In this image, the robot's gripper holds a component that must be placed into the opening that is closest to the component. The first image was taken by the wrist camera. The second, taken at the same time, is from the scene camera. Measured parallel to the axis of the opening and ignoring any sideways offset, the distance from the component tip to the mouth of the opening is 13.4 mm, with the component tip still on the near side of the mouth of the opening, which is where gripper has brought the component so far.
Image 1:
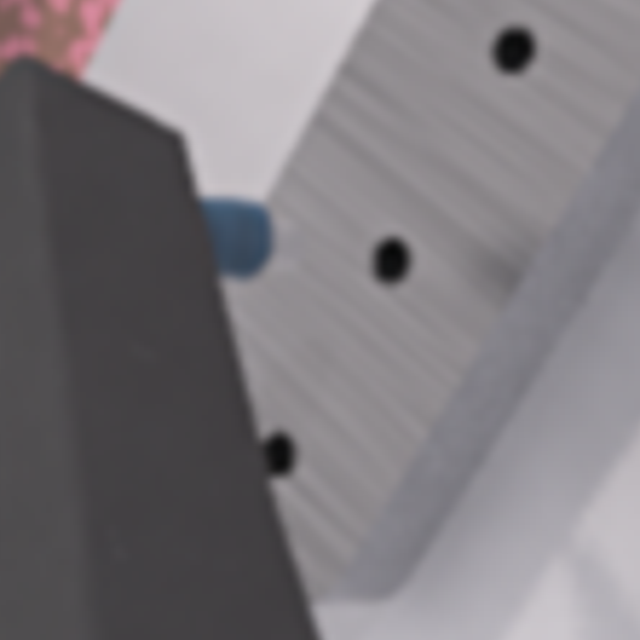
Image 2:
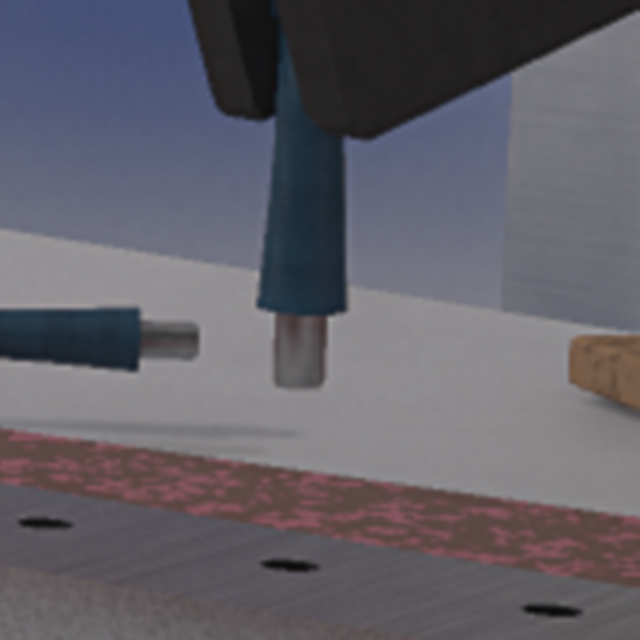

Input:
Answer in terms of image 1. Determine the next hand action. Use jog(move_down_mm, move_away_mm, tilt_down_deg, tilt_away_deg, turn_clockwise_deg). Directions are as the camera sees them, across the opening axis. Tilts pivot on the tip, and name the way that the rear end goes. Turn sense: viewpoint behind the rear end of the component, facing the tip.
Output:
jog(0.0, 0.1, 0, 0, 0)
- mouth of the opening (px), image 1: (391, 260)
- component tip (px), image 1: (290, 246)
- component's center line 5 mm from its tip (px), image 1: (249, 240)
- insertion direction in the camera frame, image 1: [0.74, 0.12, 0.66]
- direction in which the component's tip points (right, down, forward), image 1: [0.74, 0.13, 0.66]
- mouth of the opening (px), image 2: (289, 565)
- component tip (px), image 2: (298, 386)
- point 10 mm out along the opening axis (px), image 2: (295, 431)
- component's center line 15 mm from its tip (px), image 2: (307, 183)
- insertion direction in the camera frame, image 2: [-0.02, 0.99, 0.12]
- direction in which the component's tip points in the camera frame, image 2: [-0.02, 0.99, 0.12]
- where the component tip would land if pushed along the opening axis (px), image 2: (289, 565)
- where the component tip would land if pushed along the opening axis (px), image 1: (392, 260)
